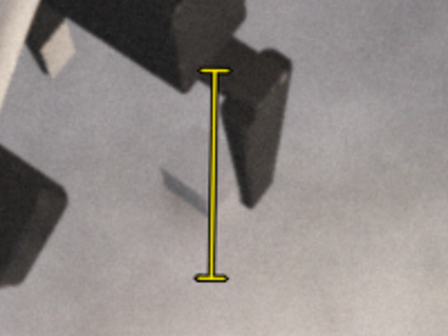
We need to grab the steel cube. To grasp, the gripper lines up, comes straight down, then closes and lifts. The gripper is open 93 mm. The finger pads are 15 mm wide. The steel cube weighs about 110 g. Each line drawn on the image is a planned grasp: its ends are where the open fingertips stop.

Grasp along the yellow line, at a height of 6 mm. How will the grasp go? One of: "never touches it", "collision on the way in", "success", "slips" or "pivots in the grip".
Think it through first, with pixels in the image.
Open fingertips: [211, 278] and [214, 70]
Way in: clear.
The fingers overlap it by 18 mm from their tips.
Width at the pads: 33 mm
Once gripped, the pads press on it head-on.
Weight: about 110 g
Center of mass: [202, 171], 4 mm horizontally from the middle of where it's gripped
The pads can hold that.
Answer: success
